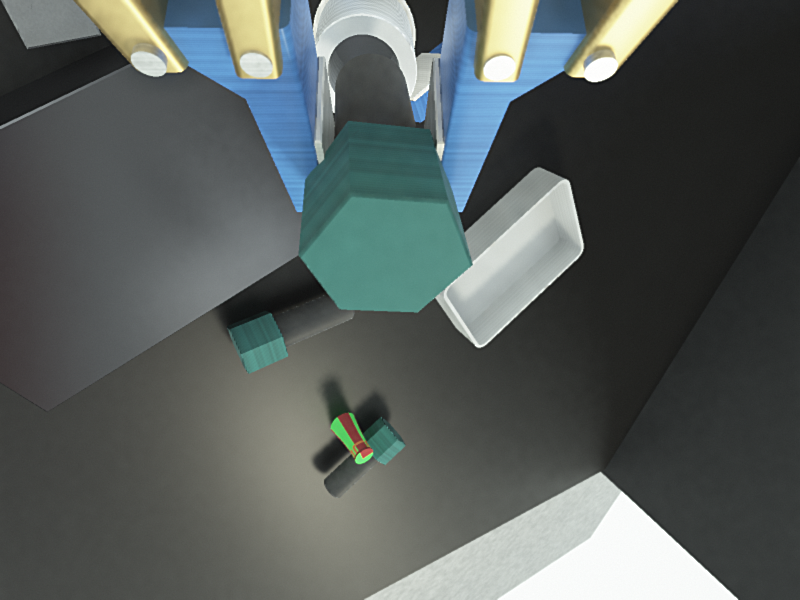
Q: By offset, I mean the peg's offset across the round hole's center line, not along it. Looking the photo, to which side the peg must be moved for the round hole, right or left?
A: Left

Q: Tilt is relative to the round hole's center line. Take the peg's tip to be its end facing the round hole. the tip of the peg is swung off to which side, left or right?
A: left

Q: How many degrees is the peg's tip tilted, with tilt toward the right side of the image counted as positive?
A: -2.4°
